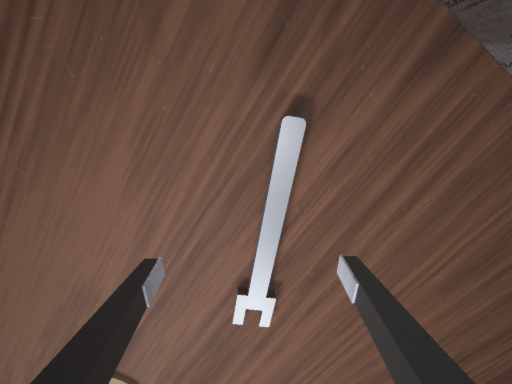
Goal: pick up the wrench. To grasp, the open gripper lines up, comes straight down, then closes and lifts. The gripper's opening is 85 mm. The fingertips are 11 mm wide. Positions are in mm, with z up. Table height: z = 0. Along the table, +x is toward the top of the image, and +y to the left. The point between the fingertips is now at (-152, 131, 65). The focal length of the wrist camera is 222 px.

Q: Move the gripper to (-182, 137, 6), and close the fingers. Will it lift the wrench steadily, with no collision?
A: Yes

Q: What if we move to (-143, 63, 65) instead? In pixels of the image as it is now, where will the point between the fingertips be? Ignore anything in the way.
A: (393, 246)

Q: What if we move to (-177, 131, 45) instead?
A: (251, 275)
